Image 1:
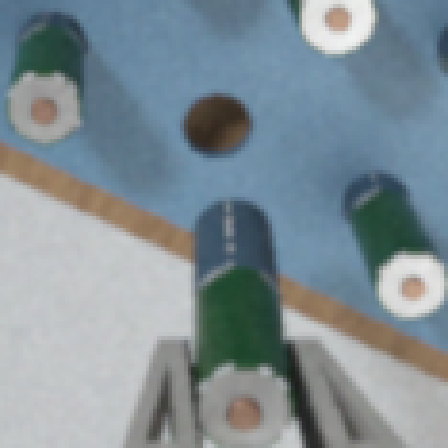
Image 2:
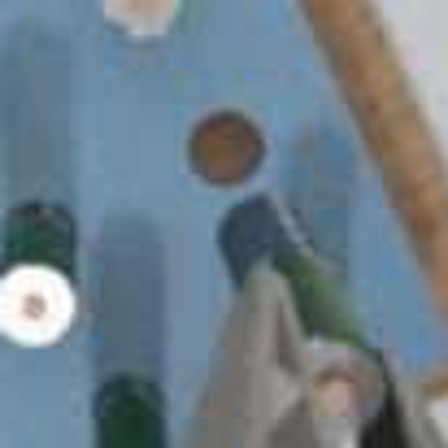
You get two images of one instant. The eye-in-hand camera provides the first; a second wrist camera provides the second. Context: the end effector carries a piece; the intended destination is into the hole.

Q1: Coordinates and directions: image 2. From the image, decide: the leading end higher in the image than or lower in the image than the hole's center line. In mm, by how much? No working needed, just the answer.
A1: 0.6 mm lower

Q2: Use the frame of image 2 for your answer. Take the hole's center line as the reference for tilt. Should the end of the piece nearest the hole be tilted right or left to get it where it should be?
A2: right

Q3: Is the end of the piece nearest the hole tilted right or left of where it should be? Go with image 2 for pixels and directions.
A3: left
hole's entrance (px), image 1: (217, 126)
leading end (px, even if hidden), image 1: (232, 233)
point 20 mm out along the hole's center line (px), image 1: (226, 173)
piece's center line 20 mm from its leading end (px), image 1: (237, 303)
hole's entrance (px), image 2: (225, 148)
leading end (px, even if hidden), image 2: (261, 236)
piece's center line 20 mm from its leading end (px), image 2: (289, 296)
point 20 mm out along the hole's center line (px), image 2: (239, 185)
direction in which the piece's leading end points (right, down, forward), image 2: [-0.10, -0.22, 0.97]
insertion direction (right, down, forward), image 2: [-0.05, -0.19, 0.98]
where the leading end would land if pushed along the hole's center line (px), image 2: (230, 152)
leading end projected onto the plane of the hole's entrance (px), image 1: (212, 126)

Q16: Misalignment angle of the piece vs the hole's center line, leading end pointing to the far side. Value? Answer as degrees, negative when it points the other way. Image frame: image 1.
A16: +0.7

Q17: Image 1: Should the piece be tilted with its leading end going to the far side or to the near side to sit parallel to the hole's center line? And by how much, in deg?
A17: 0.7 deg to the near side
